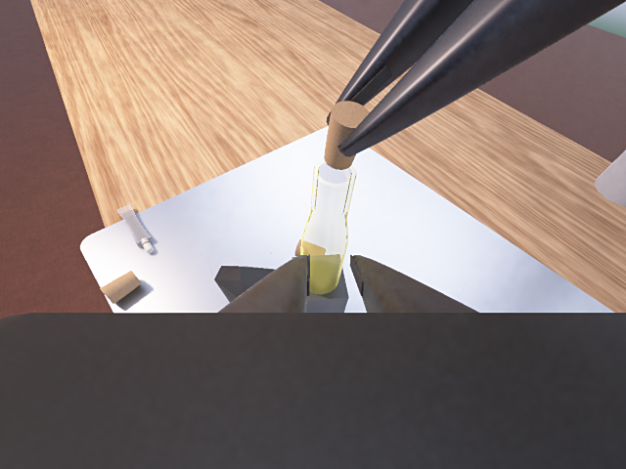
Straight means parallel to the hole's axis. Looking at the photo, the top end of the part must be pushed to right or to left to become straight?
left
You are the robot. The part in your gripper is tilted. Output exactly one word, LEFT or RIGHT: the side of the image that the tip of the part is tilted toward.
LEFT
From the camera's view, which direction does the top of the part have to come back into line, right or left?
Left
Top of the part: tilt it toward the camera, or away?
Away
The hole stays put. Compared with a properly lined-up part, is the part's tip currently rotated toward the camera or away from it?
The tip is rotated 6° away from the camera.
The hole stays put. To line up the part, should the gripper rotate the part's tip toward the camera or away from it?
Rotate the tip 6° toward the camera.
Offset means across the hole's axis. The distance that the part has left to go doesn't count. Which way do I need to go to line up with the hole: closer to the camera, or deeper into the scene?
Closer to the camera.
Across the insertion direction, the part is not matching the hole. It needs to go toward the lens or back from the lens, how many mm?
Toward the lens, 4.0 mm.
